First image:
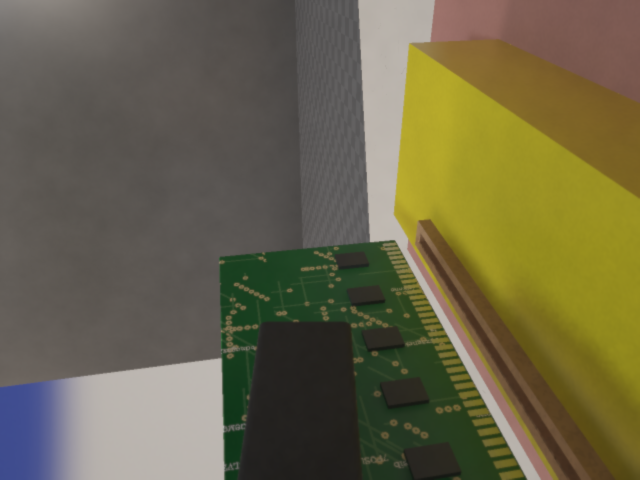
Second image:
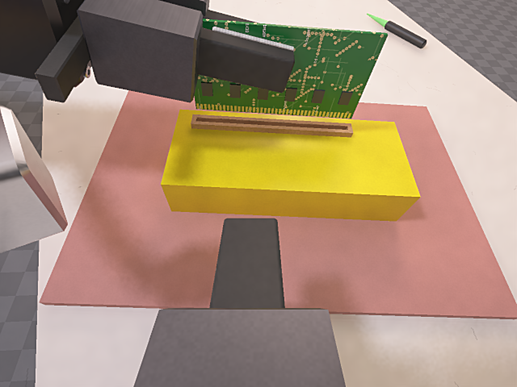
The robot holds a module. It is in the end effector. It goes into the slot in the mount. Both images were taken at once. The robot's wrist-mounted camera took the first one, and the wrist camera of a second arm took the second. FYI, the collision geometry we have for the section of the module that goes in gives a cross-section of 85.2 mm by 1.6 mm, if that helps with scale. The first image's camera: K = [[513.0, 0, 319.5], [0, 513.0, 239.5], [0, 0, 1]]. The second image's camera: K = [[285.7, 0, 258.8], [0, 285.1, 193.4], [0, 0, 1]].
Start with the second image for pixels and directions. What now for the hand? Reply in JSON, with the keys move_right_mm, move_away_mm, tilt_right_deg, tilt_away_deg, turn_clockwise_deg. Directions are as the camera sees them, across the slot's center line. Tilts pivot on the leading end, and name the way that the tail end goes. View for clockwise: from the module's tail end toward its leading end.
{"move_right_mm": -0.2, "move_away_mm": -0.5, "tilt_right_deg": 0, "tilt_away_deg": 0, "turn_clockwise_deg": 0}
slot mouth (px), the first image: (493, 352)
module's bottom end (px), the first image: (458, 358)
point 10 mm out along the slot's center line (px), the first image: (445, 359)
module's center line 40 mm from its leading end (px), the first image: (256, 385)
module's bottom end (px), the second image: (274, 113)
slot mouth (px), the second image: (272, 123)
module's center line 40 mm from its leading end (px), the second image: (284, 40)
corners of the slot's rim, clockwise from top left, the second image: (198, 117), (346, 126), (346, 129), (197, 121)
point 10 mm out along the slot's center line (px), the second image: (274, 109)
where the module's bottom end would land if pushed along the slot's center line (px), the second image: (273, 123)
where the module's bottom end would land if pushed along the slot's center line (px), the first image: (492, 353)
